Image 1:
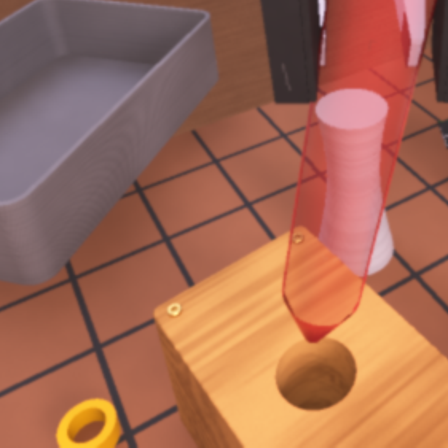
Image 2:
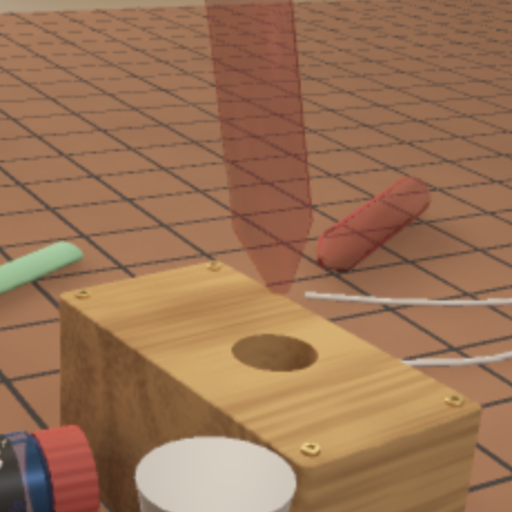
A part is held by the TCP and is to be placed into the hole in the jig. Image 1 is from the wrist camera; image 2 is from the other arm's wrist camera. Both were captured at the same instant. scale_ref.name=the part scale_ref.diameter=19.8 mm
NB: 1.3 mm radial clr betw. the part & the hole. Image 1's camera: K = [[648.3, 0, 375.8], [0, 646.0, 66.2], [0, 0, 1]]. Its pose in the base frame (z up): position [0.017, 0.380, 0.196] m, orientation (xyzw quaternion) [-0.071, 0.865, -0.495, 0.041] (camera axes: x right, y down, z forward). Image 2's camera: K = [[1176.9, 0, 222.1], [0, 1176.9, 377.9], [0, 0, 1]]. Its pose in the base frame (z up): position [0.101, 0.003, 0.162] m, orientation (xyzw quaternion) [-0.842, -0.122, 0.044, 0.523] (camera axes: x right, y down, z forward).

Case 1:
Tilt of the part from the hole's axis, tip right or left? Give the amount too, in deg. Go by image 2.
Right, 10°

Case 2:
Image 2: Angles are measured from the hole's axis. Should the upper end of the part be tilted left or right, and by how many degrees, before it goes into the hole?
Right, 10 degrees

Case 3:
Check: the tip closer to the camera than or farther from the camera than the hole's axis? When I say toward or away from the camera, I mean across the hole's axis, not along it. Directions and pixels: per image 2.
Farther

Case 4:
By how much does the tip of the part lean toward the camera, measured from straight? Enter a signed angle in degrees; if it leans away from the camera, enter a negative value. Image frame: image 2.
2°

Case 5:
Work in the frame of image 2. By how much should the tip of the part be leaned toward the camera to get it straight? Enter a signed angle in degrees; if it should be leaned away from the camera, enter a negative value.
-2°

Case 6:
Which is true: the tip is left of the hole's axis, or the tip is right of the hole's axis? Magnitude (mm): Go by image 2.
0 mm
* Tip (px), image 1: [312, 334]
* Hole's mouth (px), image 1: [316, 371]
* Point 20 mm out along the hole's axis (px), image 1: [312, 324]
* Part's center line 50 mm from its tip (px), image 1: [341, 196]
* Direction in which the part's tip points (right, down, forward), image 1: [-0.18, 0.83, 0.52]
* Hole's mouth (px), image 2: [274, 352]
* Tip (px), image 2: [280, 291]
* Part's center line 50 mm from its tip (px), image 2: [258, 92]
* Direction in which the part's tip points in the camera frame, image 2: [0.12, 0.91, 0.41]
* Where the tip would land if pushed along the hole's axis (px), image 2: [275, 351]
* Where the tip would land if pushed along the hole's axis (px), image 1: [315, 374]

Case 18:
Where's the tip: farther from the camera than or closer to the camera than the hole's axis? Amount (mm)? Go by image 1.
Closer, 1 mm
